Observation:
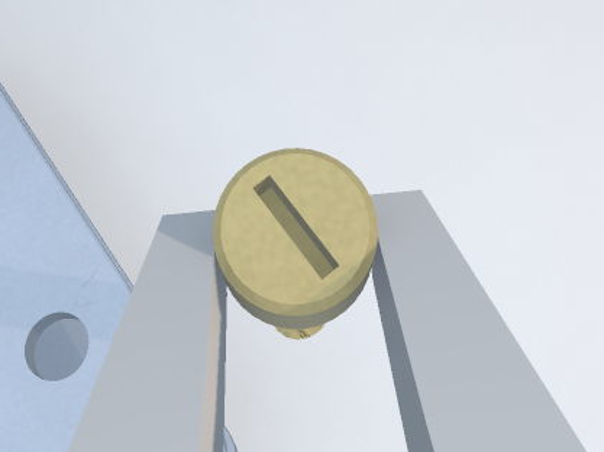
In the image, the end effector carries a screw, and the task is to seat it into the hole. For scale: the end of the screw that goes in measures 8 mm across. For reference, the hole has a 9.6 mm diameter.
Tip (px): (298, 306)
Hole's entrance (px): (56, 346)
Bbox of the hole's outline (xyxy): [24, 312, 88, 381]
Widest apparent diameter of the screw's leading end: 64 px
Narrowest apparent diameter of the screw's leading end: 60 px
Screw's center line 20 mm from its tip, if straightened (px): (295, 272)
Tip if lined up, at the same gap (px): (10, 316)
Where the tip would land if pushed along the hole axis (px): (301, 337)
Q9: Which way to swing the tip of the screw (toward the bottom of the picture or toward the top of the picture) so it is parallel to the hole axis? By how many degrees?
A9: 0°
